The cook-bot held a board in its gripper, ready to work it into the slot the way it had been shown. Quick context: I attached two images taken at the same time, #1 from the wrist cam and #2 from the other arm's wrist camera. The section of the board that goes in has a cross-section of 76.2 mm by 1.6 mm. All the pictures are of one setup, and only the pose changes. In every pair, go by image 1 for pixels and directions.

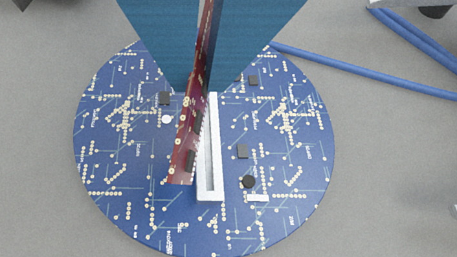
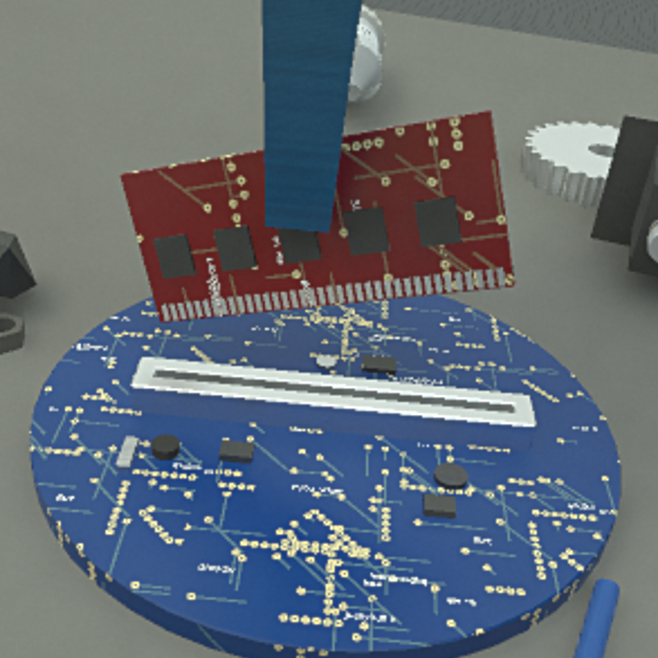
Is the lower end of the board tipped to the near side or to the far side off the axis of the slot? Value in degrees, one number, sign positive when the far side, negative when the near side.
+19
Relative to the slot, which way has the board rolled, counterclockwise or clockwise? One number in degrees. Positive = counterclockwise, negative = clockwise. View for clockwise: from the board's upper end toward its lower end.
-14
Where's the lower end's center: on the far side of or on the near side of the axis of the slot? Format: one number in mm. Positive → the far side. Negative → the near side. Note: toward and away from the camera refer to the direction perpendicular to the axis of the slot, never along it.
-3.9
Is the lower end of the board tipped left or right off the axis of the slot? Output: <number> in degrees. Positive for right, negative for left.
+10
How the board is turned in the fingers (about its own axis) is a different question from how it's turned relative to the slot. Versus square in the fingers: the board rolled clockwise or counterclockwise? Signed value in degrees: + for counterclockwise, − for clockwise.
-12
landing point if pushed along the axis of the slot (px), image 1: (204, 116)

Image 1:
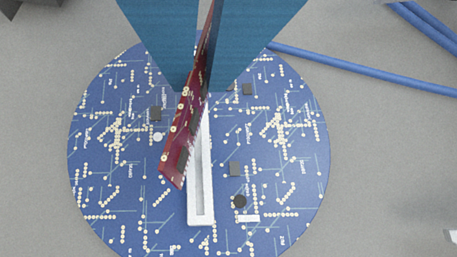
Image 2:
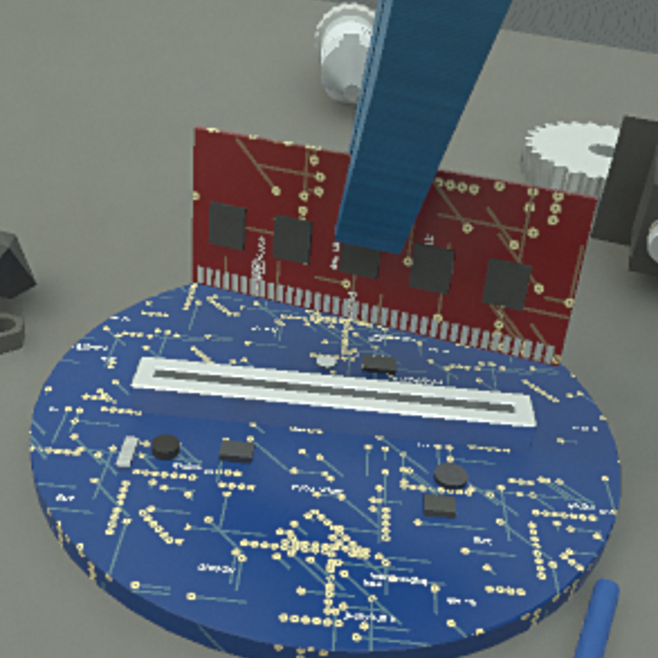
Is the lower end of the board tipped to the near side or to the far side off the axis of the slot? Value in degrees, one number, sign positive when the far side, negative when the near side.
+1
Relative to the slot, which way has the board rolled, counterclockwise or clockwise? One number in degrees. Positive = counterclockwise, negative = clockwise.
-18
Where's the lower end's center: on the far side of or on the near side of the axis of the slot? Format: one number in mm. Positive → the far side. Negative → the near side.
+4.7
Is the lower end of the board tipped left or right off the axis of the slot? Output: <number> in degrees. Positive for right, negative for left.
+6
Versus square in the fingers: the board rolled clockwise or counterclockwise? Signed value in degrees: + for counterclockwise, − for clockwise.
-17
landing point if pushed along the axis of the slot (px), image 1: (204, 117)

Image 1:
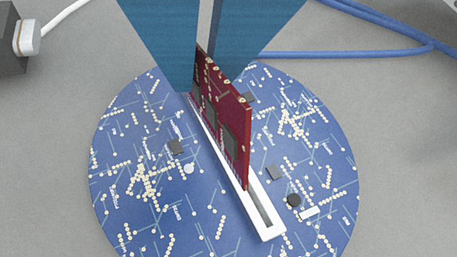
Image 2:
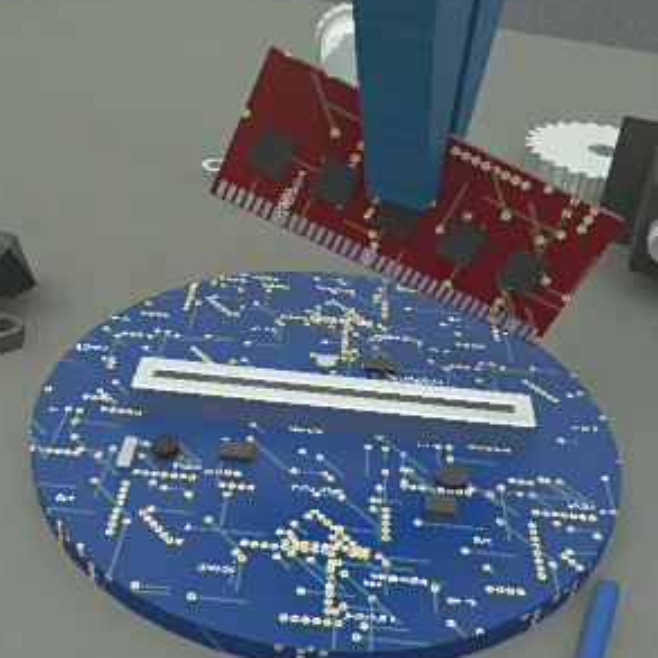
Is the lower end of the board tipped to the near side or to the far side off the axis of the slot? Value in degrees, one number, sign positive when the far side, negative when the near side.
-16
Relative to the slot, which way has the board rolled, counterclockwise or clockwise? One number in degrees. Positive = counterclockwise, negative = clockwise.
-4
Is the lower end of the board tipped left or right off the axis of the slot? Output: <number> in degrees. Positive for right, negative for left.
+12
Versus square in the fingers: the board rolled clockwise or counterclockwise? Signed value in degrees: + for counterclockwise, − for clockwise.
+17
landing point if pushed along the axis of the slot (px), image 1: (196, 141)

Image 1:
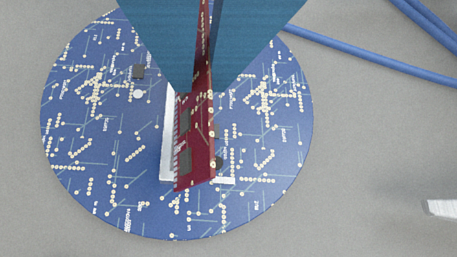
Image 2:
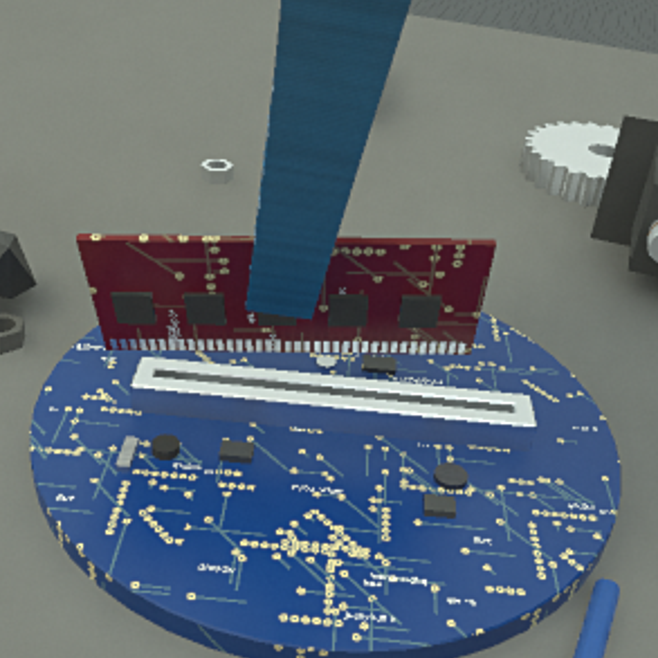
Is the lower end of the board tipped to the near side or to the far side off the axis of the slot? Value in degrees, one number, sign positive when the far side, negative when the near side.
+4
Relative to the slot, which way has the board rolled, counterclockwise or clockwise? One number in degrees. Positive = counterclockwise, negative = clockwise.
+4
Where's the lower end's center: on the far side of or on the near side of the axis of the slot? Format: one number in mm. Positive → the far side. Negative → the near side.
-10.4
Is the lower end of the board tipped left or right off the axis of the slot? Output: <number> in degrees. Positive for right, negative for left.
-18
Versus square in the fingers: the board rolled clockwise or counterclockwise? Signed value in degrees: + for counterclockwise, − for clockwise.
-1
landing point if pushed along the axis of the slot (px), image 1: (176, 106)

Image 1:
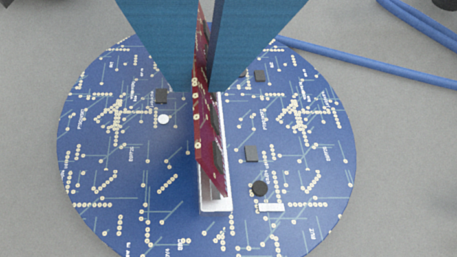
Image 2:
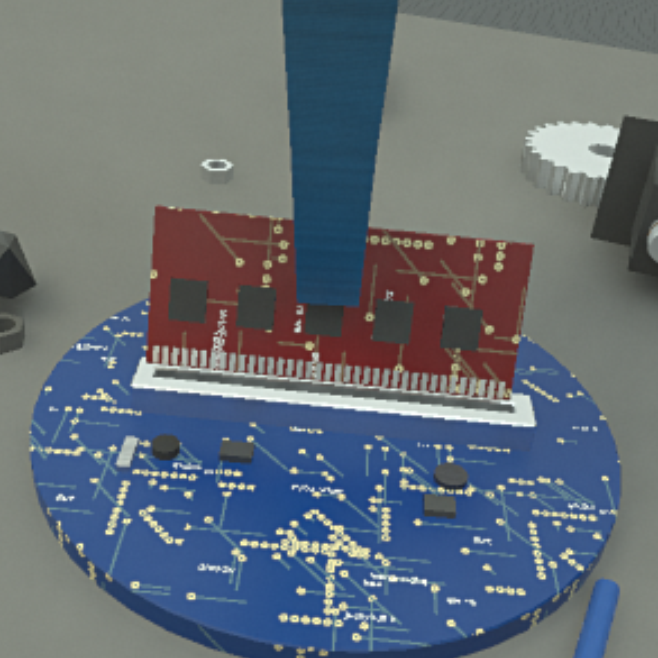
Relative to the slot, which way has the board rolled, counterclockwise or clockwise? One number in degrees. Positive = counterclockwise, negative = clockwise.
0
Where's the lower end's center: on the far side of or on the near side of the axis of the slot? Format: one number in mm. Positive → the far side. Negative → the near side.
-1.0
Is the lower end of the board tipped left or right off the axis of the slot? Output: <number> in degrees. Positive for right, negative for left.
+20
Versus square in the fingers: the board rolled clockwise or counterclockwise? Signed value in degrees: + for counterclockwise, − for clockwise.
0
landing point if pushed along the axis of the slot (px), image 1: (216, 110)

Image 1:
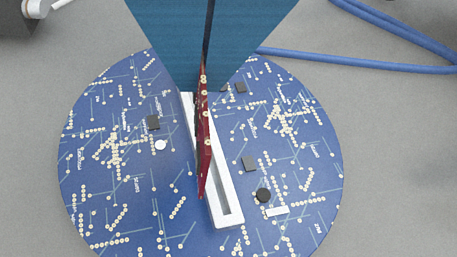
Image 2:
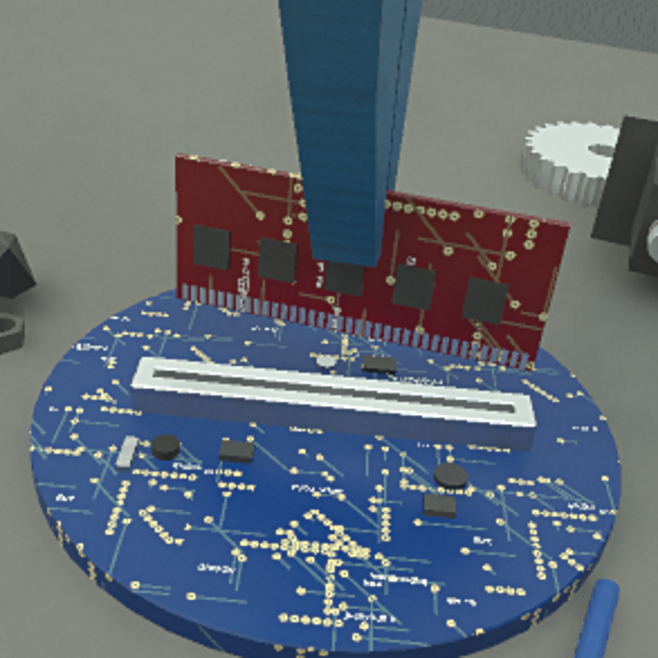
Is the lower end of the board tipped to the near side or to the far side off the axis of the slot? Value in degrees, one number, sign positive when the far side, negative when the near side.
0
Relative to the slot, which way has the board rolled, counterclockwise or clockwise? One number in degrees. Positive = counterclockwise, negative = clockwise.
-11
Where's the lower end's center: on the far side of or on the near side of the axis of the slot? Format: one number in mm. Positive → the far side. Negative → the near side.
+0.7
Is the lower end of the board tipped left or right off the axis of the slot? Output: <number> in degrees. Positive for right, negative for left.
0
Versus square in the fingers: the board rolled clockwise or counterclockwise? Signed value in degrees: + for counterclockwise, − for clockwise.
0
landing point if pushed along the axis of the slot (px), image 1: (194, 123)
